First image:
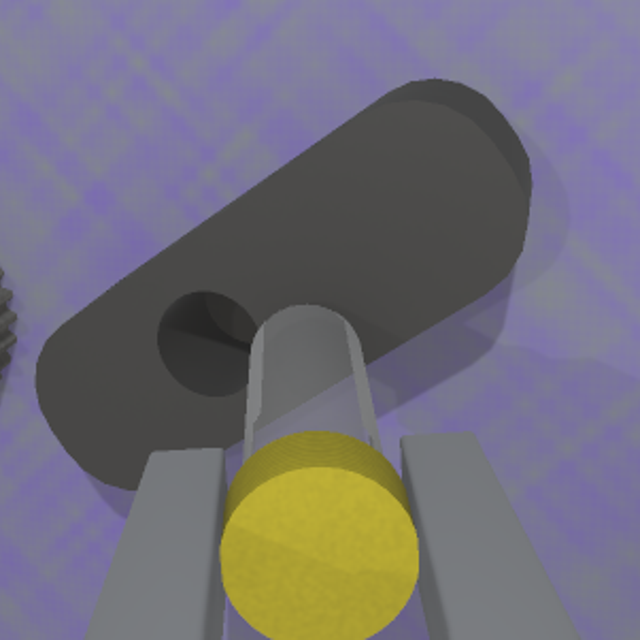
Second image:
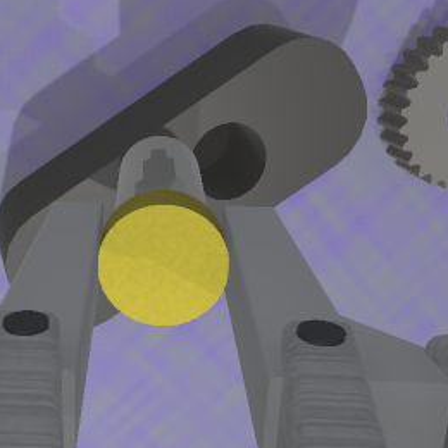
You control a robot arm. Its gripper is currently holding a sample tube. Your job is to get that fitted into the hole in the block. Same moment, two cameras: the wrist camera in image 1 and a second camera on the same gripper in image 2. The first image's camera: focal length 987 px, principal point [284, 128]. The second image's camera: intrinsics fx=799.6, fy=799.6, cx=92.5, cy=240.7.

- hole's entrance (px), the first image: [209, 344]
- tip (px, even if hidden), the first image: [305, 354]
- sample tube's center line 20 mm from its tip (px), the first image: [310, 423]
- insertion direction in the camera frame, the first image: [0.26, -0.18, 0.95]
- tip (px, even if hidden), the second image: [159, 173]
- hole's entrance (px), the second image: [228, 162]
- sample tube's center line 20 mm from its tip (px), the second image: [160, 206]
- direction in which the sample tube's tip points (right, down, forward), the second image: [0.07, -0.36, 0.93]
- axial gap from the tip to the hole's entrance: 3 mm
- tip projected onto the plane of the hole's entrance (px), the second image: [154, 168]
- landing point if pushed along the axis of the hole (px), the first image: [311, 345]

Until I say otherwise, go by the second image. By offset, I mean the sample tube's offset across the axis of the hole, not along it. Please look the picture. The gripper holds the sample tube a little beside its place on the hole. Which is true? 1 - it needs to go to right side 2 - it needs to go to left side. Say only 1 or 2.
1

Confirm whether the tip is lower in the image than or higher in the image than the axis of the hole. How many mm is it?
0 mm

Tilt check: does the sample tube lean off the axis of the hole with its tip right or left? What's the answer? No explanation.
right

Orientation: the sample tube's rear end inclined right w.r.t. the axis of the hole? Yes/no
no
